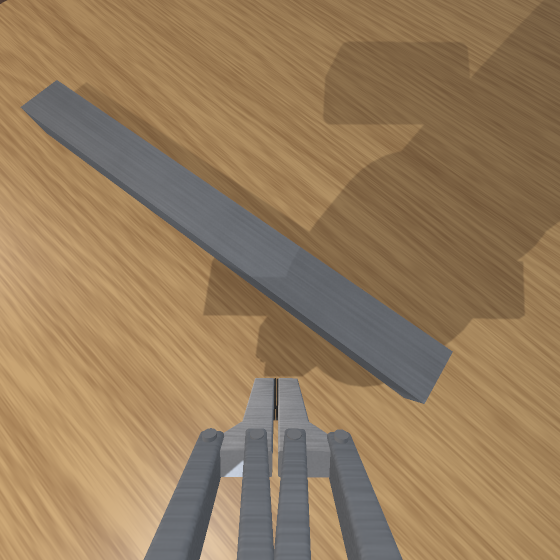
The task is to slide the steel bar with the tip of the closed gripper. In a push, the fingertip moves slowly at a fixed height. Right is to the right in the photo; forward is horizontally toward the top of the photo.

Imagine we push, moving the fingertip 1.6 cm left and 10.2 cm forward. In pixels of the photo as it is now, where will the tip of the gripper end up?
(249, 198)

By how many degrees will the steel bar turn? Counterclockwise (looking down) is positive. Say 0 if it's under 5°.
20
